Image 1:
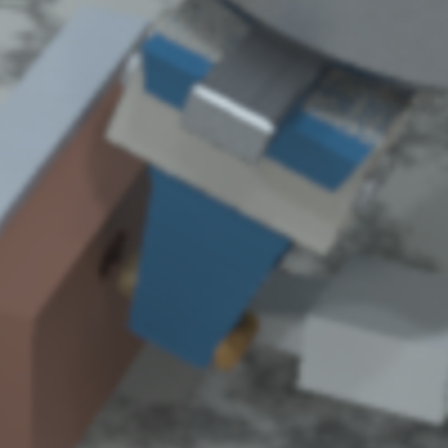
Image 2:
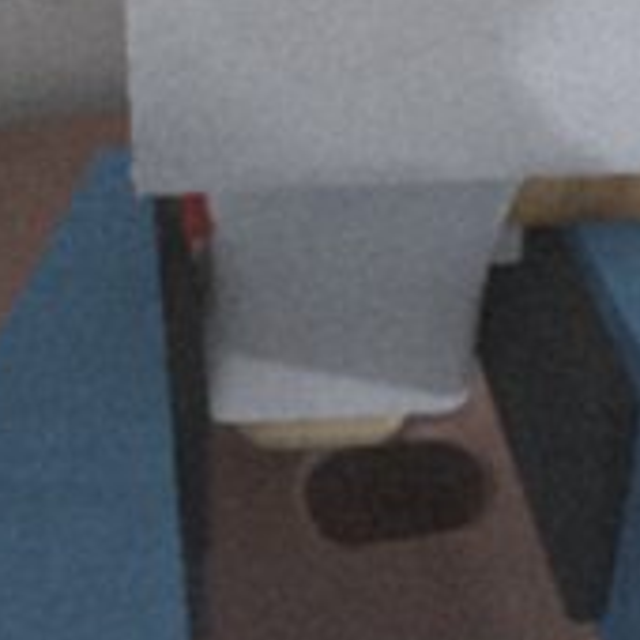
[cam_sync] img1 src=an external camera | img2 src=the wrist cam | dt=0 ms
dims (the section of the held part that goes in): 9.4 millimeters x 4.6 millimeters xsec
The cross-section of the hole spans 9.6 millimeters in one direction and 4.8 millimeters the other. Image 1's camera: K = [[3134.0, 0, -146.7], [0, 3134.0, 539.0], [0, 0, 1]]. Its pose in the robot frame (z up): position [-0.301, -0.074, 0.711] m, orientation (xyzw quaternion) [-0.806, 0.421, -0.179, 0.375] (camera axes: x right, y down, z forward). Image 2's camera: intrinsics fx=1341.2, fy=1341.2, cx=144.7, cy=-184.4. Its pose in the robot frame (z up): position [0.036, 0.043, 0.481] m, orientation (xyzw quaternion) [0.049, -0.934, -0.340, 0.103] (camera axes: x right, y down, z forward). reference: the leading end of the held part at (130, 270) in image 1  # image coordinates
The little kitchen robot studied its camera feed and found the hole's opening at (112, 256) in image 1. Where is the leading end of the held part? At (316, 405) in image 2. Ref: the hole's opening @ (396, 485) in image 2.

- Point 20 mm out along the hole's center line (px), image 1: (247, 290)
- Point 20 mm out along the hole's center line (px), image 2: (450, 281)
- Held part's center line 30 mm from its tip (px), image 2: (375, 38)
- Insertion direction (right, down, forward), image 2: [0.01, 0.76, 0.65]
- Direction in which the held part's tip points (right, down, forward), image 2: [0.01, 0.76, 0.65]
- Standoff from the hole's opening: 1.5 mm
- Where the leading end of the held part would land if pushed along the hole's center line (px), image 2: (314, 418)
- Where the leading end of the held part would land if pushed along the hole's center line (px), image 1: (120, 267)
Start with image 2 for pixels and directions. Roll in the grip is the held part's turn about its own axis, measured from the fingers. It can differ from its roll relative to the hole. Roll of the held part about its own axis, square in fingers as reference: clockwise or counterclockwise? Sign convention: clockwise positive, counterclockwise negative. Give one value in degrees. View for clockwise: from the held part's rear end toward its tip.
0
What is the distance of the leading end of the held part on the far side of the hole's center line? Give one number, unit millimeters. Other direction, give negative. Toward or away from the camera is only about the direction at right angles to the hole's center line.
2.1
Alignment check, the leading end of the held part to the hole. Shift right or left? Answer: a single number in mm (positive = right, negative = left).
4.8
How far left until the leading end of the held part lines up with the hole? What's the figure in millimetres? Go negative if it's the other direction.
-4.8
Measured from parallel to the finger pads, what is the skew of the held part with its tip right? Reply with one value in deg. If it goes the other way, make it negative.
0
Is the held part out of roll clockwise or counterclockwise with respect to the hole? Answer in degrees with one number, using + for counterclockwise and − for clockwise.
-6
